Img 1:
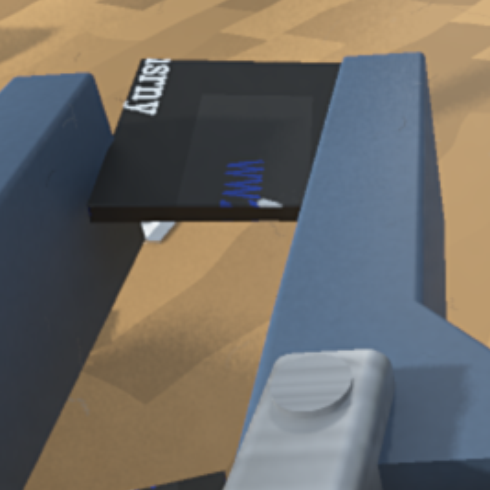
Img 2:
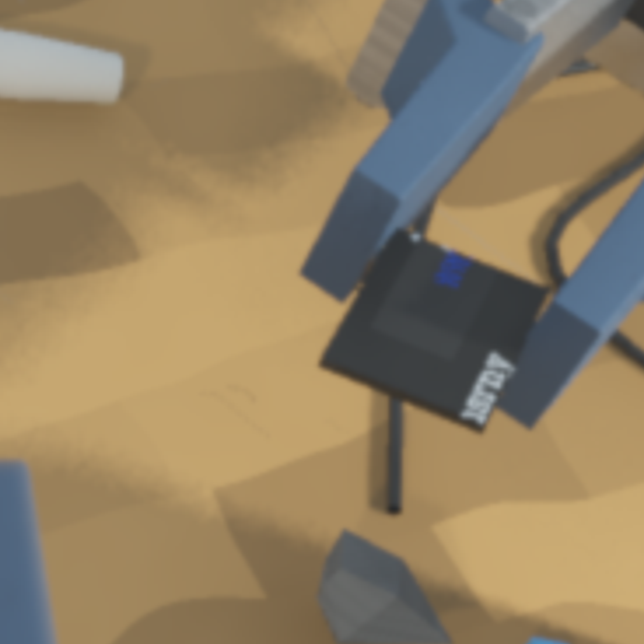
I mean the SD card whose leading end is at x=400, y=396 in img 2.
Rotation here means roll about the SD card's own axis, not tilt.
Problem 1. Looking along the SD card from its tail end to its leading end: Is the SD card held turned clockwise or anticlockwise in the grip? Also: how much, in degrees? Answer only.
9° clockwise
